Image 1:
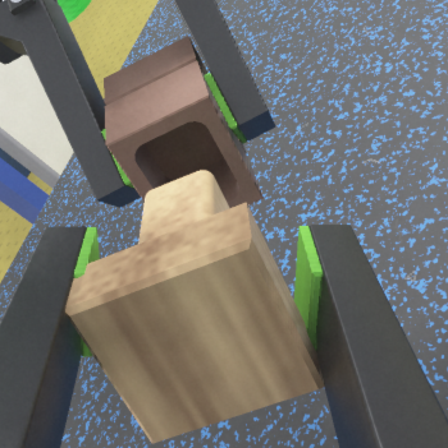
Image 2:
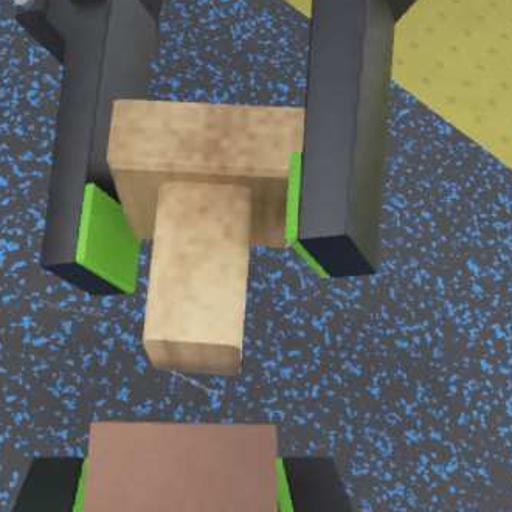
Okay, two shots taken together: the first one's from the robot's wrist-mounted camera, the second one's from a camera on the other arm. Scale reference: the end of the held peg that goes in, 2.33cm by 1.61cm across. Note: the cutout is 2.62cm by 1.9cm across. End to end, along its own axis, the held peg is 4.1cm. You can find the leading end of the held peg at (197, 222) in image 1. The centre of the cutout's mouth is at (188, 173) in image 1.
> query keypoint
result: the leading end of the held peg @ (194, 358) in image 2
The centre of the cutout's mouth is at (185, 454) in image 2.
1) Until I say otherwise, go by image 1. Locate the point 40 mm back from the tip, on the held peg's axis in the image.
(197, 350)
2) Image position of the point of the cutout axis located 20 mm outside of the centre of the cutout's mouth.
(200, 224)
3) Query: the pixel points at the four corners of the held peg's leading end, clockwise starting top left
(140, 194), (209, 166), (250, 250), (185, 275)
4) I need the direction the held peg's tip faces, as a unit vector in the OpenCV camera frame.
[0.01, -0.40, 0.92]
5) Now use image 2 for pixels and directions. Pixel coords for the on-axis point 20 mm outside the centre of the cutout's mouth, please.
(189, 343)
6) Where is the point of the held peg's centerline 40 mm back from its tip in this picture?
(213, 151)
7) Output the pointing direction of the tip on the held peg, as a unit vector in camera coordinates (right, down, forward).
[-0.09, 0.97, -0.24]
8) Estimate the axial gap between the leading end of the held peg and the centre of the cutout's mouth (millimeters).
17.6 mm
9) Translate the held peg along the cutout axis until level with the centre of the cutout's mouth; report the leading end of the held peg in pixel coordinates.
(191, 456)
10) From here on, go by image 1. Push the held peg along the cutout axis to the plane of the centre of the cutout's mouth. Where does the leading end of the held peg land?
(187, 178)
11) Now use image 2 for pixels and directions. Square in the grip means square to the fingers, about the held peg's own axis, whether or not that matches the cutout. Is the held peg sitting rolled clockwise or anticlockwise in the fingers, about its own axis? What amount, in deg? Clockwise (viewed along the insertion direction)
Anticlockwise, 24°
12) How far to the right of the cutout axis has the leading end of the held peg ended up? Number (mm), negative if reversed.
1.0
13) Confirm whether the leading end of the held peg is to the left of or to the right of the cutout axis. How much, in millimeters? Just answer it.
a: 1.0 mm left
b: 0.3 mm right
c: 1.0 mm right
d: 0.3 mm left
c
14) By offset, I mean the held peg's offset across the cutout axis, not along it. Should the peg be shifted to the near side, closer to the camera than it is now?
Yes
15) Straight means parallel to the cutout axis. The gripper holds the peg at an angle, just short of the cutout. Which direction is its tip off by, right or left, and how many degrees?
Left, 4 degrees
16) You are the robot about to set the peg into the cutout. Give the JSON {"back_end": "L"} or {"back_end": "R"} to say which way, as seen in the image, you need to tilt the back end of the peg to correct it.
{"back_end": "L"}
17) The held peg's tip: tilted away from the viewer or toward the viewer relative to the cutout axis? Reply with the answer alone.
Away
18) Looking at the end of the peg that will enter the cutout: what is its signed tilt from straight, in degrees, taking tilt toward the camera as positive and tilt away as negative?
-10°
